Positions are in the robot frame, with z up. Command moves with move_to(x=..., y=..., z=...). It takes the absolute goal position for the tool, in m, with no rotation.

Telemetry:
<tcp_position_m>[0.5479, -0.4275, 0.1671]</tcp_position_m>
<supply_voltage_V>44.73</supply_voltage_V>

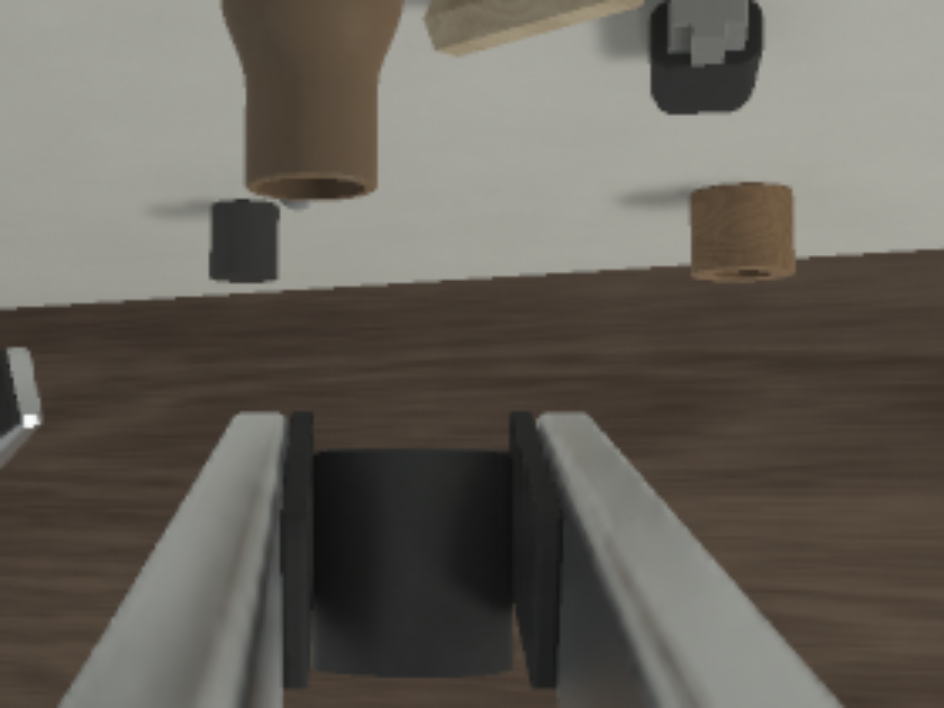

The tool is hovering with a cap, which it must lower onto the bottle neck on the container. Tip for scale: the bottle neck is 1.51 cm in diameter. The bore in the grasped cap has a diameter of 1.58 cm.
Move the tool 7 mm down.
move_to(x=0.5479, y=-0.4275, z=0.1601)
